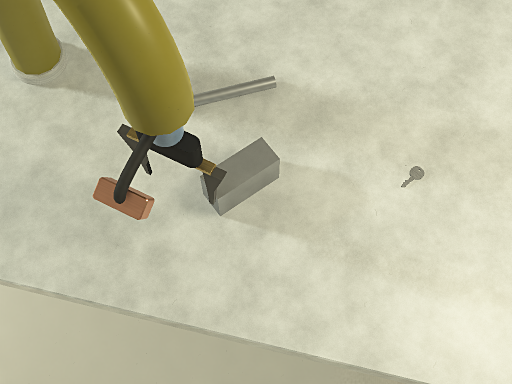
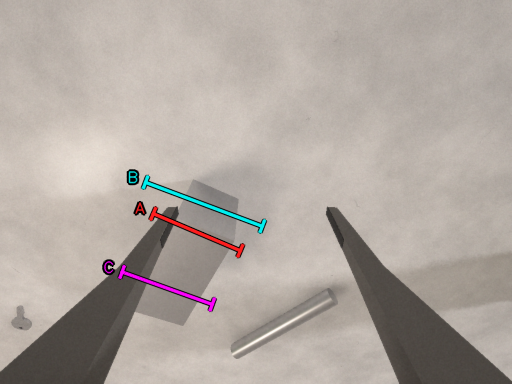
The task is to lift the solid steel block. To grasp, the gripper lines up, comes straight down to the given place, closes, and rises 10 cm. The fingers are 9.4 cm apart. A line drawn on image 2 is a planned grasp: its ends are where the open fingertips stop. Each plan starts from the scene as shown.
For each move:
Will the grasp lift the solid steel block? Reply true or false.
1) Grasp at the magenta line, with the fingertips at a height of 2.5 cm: false
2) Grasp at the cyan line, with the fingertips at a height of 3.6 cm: false
